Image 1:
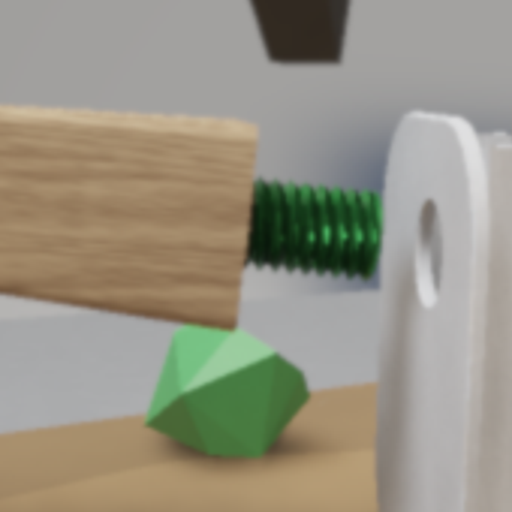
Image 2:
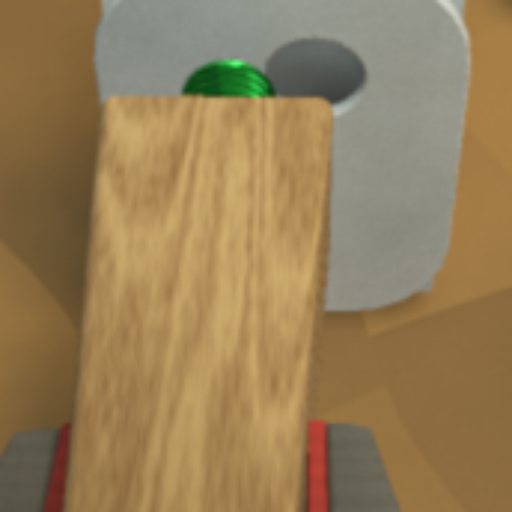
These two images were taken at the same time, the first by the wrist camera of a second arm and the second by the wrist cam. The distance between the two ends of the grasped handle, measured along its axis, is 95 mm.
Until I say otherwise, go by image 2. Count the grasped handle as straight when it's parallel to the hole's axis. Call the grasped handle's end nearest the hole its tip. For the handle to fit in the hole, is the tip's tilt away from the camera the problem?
Yes
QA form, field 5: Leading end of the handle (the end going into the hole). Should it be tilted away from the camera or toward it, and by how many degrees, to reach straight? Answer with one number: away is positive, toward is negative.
-5°
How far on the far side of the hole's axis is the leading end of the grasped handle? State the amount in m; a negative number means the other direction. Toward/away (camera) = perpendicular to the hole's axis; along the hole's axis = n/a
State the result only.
0.000
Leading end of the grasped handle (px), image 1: (373, 236)
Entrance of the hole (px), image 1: (428, 253)
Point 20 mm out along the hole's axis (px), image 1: (305, 251)
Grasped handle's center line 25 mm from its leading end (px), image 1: (224, 220)
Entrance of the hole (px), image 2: (314, 79)
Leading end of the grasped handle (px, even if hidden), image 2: (229, 97)
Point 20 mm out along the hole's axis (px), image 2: (313, 160)
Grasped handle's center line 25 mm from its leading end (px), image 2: (220, 194)
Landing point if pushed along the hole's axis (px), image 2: (231, 73)
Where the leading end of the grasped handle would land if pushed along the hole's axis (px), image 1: (409, 237)
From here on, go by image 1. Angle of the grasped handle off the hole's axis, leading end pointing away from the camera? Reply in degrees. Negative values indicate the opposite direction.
1
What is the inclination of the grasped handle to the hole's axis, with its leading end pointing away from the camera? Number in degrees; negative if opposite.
1
